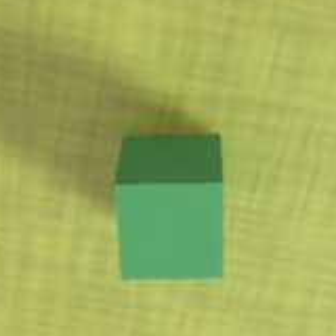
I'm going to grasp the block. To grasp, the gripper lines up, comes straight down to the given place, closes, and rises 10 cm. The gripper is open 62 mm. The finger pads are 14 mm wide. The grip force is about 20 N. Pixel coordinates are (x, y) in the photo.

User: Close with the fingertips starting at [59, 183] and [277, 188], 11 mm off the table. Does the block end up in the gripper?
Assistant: Yes.
